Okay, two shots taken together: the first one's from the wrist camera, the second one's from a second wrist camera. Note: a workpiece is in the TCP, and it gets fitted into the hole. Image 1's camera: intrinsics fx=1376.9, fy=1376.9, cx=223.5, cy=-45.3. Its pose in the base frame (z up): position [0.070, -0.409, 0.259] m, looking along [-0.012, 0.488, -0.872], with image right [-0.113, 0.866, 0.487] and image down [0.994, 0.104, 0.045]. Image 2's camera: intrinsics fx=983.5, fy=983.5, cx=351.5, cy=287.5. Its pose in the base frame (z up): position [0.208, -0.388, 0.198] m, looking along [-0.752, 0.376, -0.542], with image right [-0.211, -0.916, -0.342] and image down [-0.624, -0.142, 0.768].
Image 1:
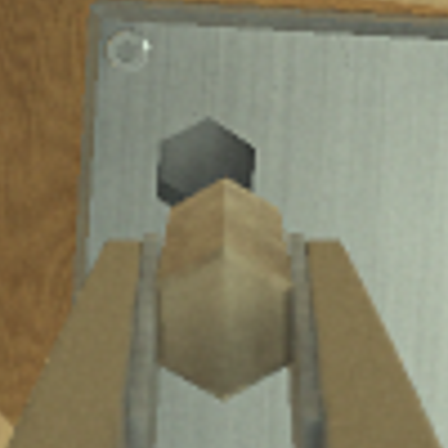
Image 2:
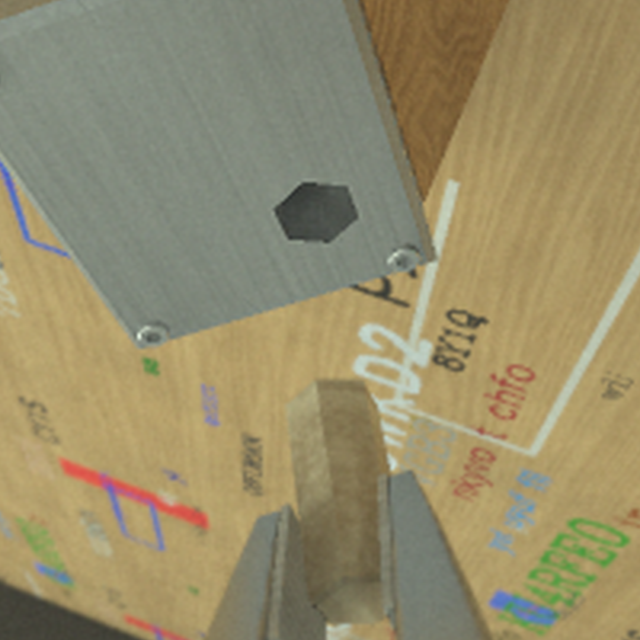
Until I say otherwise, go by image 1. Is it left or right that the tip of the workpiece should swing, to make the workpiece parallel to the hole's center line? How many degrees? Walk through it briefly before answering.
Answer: Tip at [225, 238]
20 mm back along its center line: [224, 292]
If it were straight, that would be at [225, 290]
The difference has a component of 1.2 px left
At about 11.42 px/mm, that's 1.2 / 11.42 = 0.1 mm
Its tail end leans asin(0.1 / 20) = 0° that way
Final answer: 0°
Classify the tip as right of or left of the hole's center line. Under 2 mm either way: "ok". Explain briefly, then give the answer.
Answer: Tip at [225, 238], hole at [205, 172]
Gap along the axis ≈ 37.4 mm
Pushed straight in, it lands at [224, 173]
Its miss has a component of 19.1 px right
Scale that way ≈ 7.74 px/mm
Offset = 19.1 / 7.74 = 2.5 mm
Final answer: Right
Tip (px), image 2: [331, 401]
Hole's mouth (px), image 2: [316, 213]
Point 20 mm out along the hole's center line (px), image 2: [332, 303]
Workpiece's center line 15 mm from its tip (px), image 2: [346, 495]
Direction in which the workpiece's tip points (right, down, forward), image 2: [-0.14, -0.71, 0.69]
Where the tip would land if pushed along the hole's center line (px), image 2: [302, 217]
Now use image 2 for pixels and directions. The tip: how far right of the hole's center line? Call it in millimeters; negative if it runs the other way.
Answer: -2.4
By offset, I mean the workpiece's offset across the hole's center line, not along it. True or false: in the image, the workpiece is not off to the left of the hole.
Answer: False
